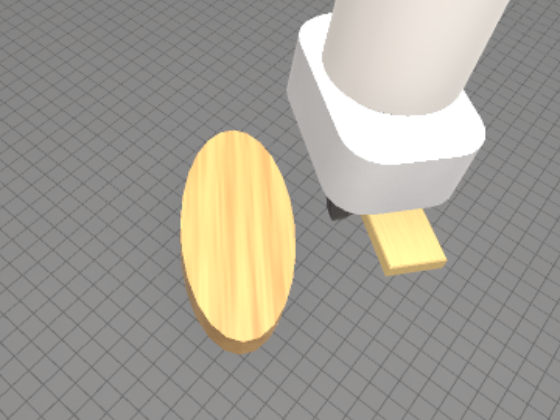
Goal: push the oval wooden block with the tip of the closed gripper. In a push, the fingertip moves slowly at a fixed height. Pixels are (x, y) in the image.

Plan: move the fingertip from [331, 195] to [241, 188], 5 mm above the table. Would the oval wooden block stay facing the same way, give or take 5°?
No.
